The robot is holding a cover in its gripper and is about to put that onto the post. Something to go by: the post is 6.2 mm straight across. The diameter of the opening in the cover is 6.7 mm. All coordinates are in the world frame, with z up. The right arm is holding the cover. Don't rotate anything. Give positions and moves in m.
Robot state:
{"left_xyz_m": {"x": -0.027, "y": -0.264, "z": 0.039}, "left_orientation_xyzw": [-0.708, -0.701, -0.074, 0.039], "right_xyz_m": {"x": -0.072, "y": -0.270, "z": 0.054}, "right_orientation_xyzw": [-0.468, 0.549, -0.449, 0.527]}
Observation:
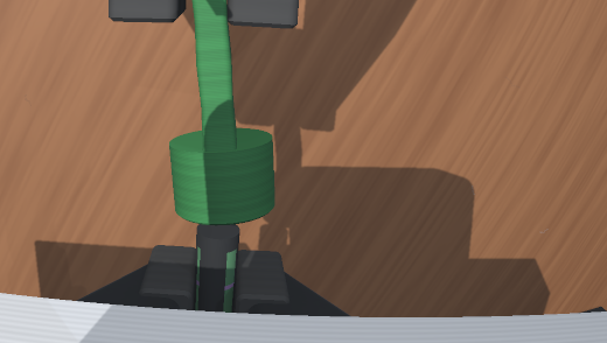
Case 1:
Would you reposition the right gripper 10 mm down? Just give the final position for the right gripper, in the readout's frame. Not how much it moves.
{"x": -0.072, "y": -0.270, "z": 0.044}
